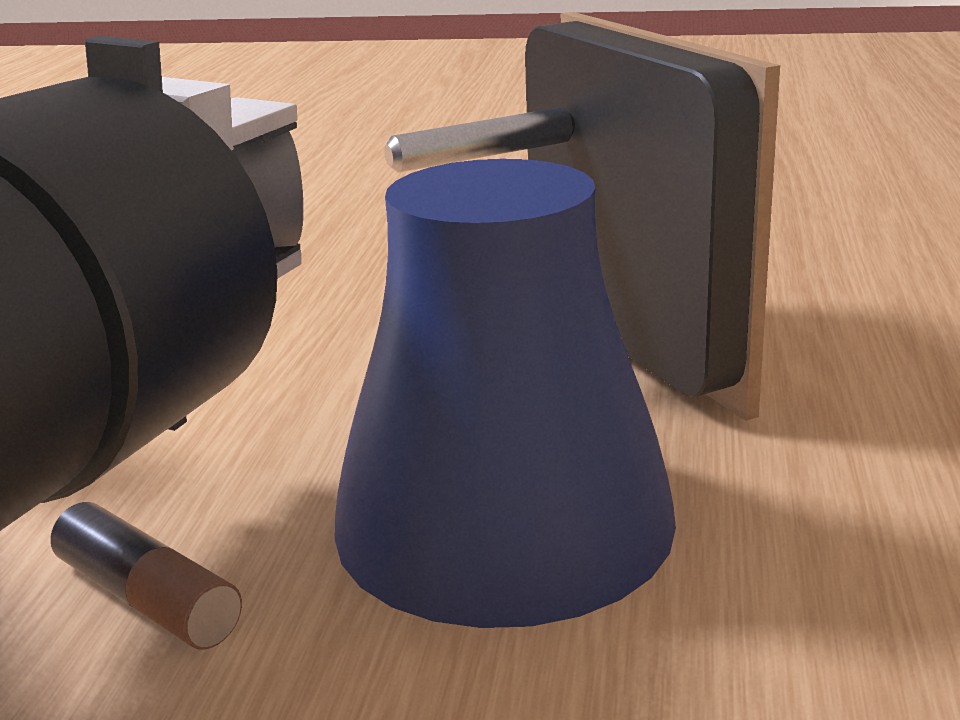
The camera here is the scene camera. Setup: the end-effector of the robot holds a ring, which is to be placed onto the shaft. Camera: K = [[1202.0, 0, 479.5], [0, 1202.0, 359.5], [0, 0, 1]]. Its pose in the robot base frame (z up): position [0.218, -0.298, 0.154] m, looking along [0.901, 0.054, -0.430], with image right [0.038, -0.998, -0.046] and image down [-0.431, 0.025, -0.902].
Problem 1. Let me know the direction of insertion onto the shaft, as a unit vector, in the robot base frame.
[0.48, -0.88, 0.00]

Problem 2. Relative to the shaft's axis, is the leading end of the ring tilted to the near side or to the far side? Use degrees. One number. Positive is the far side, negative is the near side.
-3

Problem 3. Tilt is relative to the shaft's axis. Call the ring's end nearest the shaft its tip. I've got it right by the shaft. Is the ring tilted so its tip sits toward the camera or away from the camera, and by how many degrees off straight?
Tip toward the camera, 3°

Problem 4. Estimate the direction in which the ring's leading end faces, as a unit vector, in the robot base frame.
[0.40, -0.91, -0.08]

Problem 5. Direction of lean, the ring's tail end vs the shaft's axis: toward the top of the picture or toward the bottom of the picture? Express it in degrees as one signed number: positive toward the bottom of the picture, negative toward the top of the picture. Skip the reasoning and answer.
-6

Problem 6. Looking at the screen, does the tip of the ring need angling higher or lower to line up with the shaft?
Higher

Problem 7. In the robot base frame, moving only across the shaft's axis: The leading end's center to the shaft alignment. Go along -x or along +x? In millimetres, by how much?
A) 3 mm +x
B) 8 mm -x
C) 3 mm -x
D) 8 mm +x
A

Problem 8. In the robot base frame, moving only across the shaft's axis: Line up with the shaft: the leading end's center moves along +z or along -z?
+z
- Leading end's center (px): (289, 186)
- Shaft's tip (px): (388, 155)
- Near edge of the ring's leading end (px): (302, 183)
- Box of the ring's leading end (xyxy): [276, 126, 303, 245]
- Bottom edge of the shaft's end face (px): (390, 166)
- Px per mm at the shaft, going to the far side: 1.3
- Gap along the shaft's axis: 29 mm
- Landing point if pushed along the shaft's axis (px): (393, 167)
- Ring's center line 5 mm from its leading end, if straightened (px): (270, 189)
